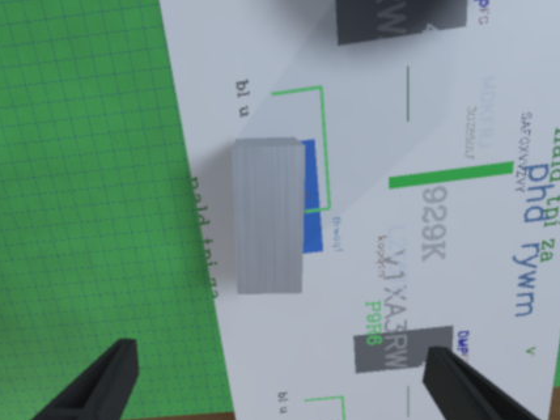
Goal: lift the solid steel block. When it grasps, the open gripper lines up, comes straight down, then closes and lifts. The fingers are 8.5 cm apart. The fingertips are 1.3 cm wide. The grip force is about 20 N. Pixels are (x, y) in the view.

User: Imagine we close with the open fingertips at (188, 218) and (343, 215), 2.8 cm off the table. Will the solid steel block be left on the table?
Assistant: No.
